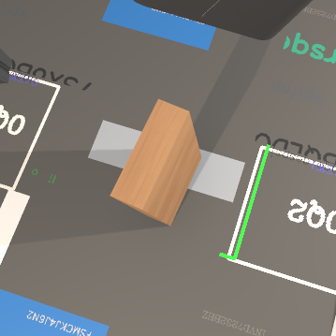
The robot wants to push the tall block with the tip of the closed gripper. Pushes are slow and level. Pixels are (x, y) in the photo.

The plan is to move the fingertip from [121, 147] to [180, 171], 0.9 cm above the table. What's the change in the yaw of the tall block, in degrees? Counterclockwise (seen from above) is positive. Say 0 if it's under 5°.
-16
